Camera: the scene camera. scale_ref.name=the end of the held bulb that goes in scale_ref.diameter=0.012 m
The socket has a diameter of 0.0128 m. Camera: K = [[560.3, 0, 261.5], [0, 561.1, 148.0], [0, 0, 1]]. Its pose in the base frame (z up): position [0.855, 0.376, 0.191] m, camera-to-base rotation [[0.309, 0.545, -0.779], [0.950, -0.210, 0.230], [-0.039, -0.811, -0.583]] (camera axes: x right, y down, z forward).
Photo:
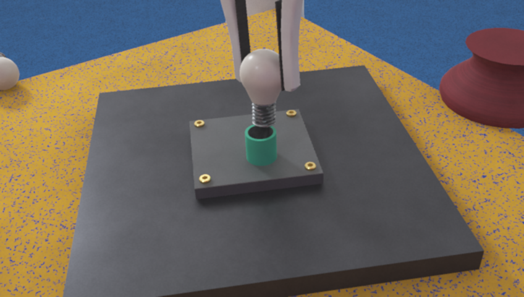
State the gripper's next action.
Swing the held bulb's top 10° nearer to the camera, pivoting on its lower end. Move the held bulb 2 mm to the left and 3 mm nearer to the camera. Then push it straight in.

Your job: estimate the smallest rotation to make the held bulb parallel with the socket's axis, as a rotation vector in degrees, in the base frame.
[5, 9, 0]

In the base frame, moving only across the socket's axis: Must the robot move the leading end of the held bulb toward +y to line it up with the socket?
No

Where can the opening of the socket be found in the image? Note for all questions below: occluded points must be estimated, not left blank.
[260, 131]

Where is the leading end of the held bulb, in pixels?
[263, 123]

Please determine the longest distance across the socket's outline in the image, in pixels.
26 px

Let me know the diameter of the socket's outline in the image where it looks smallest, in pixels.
14 px

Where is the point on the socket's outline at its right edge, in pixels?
[273, 131]

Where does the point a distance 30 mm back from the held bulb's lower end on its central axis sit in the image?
[263, 65]

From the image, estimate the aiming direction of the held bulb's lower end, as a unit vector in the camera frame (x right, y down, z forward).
[0.01, 0.90, 0.43]

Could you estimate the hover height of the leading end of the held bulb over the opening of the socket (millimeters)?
4 mm

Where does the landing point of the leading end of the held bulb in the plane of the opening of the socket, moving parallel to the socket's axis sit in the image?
[264, 128]

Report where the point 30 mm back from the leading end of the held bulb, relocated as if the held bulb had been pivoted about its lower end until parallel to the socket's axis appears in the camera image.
[261, 69]
